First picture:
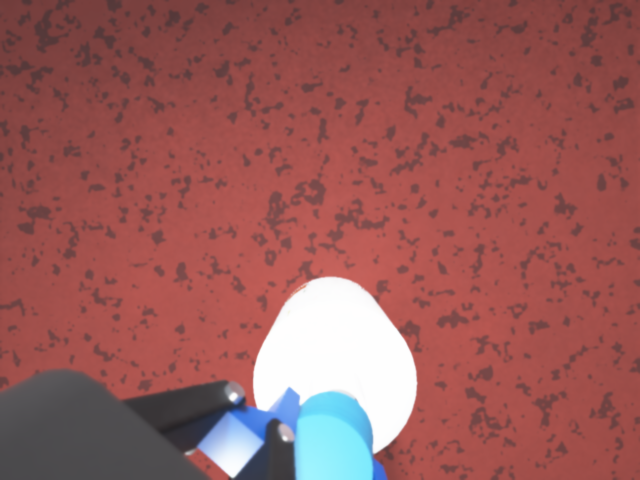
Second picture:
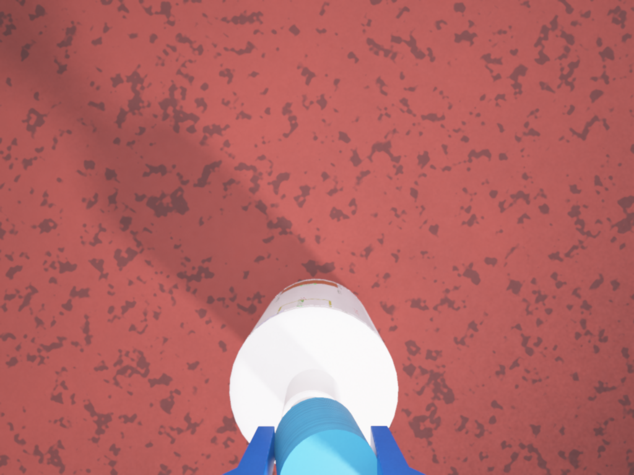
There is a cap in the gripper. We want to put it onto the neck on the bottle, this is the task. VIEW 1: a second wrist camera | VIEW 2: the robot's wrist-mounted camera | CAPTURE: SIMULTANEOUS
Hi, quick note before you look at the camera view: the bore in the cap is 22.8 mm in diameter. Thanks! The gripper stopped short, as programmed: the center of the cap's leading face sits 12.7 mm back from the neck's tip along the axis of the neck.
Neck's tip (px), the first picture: x=337, y=412
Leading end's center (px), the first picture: x=332, y=433
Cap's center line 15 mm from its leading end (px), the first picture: x=324, y=457
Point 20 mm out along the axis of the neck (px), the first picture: x=339, y=447
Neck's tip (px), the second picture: x=312, y=421
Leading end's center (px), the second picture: x=316, y=439
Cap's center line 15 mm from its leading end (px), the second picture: x=326, y=469
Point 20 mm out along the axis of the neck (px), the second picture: x=310, y=458
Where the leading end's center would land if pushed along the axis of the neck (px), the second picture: x=316, y=417
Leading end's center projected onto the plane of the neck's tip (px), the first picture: x=331, y=412
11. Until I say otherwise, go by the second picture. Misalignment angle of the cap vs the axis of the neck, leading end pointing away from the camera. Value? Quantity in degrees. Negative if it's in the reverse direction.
2
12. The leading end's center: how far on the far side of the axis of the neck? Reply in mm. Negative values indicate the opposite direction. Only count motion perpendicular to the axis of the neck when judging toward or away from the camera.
-1
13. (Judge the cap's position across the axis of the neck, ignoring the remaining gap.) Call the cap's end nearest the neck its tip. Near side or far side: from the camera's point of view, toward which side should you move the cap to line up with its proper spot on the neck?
Far side
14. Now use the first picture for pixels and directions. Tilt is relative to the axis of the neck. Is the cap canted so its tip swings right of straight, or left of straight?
Right
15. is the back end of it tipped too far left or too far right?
left
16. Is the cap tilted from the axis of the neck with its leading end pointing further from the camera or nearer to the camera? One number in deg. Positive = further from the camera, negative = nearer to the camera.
7
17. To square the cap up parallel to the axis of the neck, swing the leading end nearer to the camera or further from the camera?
Nearer
